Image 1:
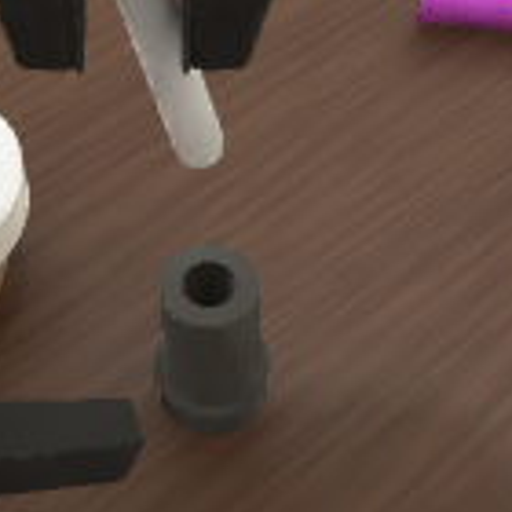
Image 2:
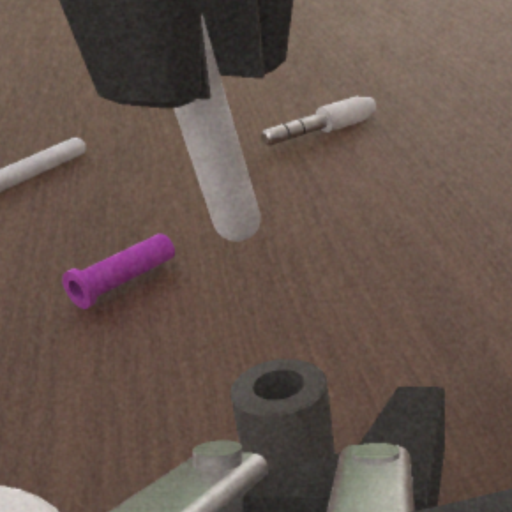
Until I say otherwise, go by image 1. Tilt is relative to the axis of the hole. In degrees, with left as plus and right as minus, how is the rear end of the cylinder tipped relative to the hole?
+11.9°
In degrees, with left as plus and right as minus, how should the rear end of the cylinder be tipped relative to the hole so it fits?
-11.9°
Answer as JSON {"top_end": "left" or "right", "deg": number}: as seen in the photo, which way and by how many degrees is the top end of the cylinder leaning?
{"top_end": "left", "deg": 11.9}
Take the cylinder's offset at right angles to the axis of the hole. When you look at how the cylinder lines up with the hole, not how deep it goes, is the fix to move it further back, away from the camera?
No
